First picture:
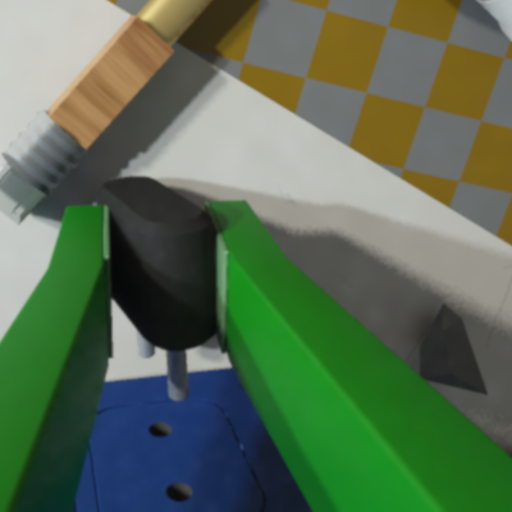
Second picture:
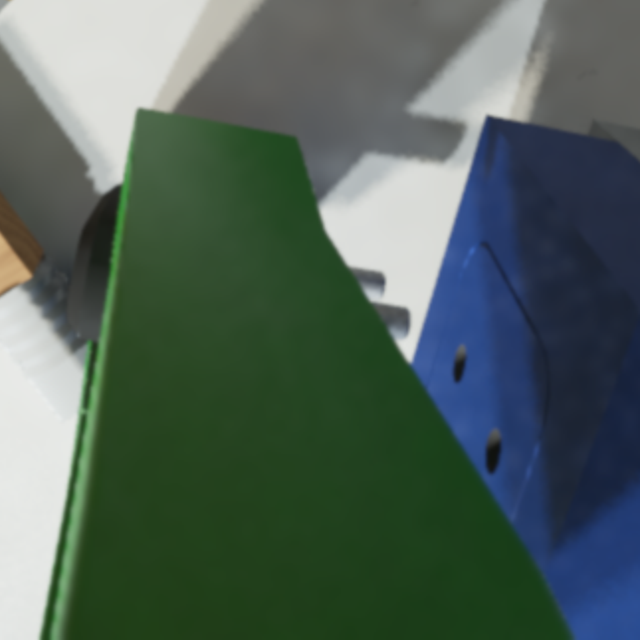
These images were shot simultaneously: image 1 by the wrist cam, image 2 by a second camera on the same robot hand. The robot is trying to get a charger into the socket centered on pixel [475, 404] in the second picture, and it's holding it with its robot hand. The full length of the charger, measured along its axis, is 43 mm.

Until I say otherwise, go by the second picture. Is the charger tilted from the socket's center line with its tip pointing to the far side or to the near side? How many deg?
1° to the near side

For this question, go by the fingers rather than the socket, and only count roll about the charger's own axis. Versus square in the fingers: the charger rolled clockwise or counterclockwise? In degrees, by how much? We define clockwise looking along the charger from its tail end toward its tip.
18° counterclockwise

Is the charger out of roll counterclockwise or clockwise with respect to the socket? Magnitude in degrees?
12° counterclockwise

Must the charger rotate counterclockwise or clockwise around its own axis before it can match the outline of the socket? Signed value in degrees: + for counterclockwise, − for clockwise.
-12

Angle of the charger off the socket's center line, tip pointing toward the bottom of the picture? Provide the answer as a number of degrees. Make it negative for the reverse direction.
-2

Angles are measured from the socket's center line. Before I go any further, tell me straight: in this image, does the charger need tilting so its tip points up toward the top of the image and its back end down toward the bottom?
No

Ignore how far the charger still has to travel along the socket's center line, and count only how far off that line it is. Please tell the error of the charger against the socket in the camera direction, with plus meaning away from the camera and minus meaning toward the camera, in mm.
+15.2 mm

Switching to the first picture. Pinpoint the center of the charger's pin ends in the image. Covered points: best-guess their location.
(162,374)

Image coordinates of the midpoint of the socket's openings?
(168,458)

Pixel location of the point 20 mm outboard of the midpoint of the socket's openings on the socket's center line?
(166,373)

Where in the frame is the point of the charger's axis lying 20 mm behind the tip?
(156,295)

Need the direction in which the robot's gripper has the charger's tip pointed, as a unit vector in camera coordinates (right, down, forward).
[0.08, 0.96, 0.26]

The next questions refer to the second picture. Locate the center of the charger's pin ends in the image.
(394,304)

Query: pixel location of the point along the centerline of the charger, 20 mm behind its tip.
(252,279)

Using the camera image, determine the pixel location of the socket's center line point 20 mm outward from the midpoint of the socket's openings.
(314,370)

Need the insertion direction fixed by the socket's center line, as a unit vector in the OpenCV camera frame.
[0.98, 0.21, 0.00]

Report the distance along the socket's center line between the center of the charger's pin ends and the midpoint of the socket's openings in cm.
0.81 cm

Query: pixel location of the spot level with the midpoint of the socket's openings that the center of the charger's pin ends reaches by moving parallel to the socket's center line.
(451,316)

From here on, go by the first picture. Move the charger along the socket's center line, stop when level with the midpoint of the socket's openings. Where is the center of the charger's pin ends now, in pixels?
(162,405)

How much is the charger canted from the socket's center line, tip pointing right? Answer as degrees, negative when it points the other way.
2

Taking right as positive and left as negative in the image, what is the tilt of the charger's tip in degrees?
2°
